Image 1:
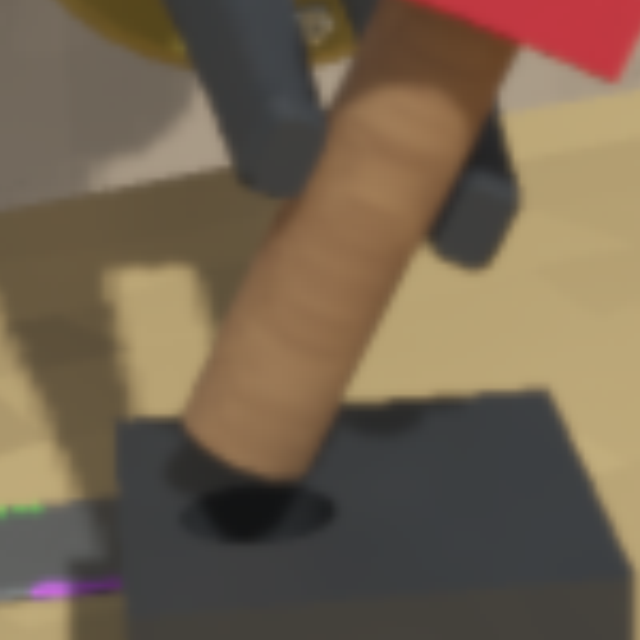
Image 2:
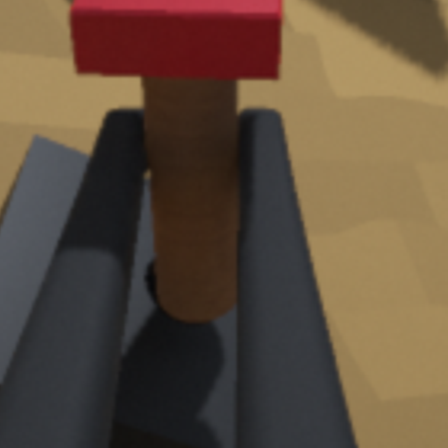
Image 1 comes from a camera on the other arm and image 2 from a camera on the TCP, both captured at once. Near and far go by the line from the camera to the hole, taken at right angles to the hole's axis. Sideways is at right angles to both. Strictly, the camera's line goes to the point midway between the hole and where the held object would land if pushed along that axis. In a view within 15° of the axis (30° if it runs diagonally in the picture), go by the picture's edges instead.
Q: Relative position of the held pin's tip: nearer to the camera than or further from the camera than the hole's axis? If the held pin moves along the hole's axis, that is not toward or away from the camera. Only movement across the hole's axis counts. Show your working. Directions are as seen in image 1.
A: Image 1: tip at (246, 437), hole at (258, 513)
Image 2: tip at (198, 291), hole at (185, 286)
Let g be the gap along the axis, d the offset away from image 1's camera, and s the offset to the right in image 1
s ≈ -0.7 mm
In image 1 it looks 7.0 mm out along the axis: 0.92 g + 0.38 d = 7.0
In image 2 it looks 0.6 mm out along the axis: 0.67 g - 0.71 d - 0.24 s = 0.6
Solving: g = 5.7 mm, d = 4.7 mm
Answer: Further

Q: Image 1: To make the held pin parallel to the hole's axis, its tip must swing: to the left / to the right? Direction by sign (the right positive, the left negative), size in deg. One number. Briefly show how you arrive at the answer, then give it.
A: Tip at (246, 437)
30 mm back along its center line: (384, 156)
If it were straight, that would be at (230, 121)
The difference has a component of 151.5 px to the right
At about 11.33 px/mm, that's 151.5 / 11.33 = 13.4 mm
Its tail end leans asin(13.4 / 30) = 27° that way, so its tip points to the left
Answer: 27
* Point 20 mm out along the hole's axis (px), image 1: (246, 305)
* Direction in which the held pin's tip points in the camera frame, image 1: [-0.47, 0.79, 0.40]
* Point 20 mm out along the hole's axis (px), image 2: (237, 214)
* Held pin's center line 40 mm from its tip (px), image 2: (189, 77)
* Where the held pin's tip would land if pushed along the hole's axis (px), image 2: (184, 310)
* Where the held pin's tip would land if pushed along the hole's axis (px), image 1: (249, 494)
